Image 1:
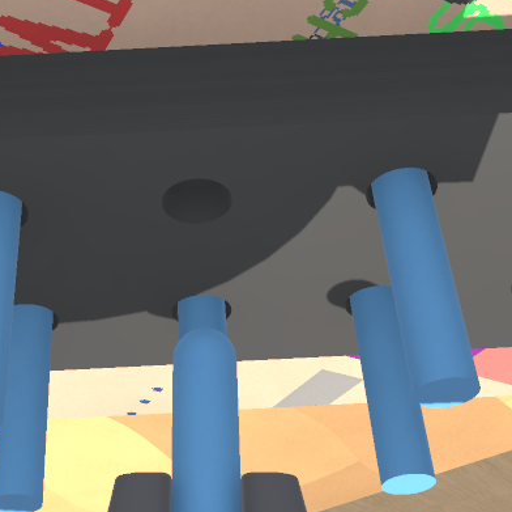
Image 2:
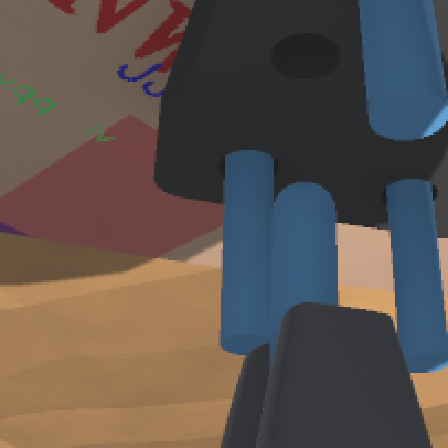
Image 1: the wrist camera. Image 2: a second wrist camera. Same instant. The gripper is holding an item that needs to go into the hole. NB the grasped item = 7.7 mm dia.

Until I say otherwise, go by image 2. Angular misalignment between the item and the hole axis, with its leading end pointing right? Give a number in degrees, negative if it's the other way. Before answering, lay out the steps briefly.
Leading end at (304, 186)
10 mm back along its center line: (304, 259)
If it were straight, that would be at (306, 258)
The difference has a component of 1.5 px left
At about 8.55 px/mm, that's 1.5 / 8.55 = 0.2 mm
Its tail end leans asin(0.2 / 10) = 1° that way, so its leading end points right
Final answer: 1

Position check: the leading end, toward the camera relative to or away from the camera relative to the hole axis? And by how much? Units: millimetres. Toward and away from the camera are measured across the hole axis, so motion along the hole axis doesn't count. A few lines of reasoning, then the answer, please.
Image 2: leading end at (304, 186), hole at (305, 57)
Image 1: leading end at (204, 332), hole at (196, 201)
Let g be the gap along the axis, d the offset away from image 2's camera, and s the offset to the right in image 2
s ≈ -0.6 mm
In image 2 it looks 15.8 mm out along the axis: 0.75 g + 0.66 d = 15.8
In image 1 it looks 0.0 mm across the axis (right is positive): -0.94 d + 0.33 s = 0.0
Solving: g = 21.3 mm, d = -0.2 mm
Final answer: 0.2 mm toward

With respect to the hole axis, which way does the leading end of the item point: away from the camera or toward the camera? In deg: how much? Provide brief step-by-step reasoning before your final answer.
If it were straight, the item would be seen about 57° from end-on
It's seen about 59° from end-on
Its tail end leans 59 - 57 = 2° away from the camera, so its leading end points toward the camera
Final answer: 2° toward

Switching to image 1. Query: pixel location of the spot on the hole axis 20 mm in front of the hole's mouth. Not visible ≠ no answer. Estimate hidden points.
(204, 327)

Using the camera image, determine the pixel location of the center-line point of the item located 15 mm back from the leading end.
(205, 446)

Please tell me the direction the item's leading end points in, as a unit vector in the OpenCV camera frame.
[0.00, -0.81, 0.58]

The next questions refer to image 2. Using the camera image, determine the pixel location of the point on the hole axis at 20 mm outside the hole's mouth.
(309, 179)

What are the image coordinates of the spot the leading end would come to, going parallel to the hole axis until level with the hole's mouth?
(301, 56)

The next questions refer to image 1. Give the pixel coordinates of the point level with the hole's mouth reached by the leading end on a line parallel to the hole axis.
(196, 198)
